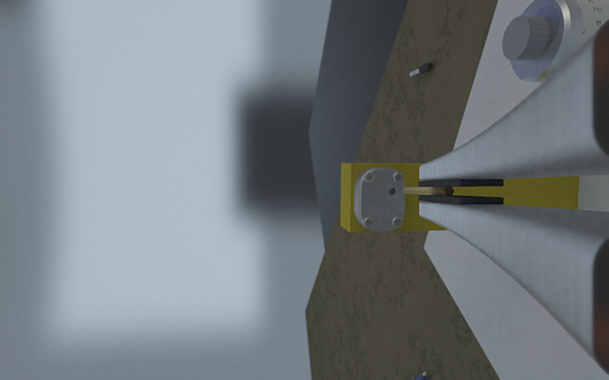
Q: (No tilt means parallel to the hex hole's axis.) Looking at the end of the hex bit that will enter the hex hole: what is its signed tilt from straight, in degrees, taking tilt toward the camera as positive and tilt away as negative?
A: -9°
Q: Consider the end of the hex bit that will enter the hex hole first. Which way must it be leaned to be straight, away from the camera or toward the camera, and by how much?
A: Toward the camera, 9°
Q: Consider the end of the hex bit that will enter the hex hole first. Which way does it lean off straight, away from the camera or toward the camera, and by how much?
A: Away from the camera, 9°
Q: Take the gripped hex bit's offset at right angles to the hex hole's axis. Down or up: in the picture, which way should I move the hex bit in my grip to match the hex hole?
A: down
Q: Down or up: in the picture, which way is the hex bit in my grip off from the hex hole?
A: up
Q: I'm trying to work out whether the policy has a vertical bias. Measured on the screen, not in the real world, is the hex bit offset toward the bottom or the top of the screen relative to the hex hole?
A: Top
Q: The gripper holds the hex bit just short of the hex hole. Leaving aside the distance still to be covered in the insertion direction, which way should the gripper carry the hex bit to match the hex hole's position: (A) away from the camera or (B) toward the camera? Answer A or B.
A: A
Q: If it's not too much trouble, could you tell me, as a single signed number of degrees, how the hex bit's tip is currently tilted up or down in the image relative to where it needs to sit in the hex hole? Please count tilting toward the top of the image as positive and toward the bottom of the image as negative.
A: -3°
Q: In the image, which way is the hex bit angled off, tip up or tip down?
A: Tip down
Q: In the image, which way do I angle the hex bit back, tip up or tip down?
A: Tip up
